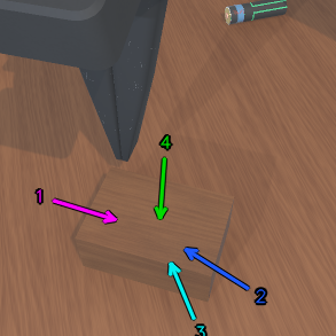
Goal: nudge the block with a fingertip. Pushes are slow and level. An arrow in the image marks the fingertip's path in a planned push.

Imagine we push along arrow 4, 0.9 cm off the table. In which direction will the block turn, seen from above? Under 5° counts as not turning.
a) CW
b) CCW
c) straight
c
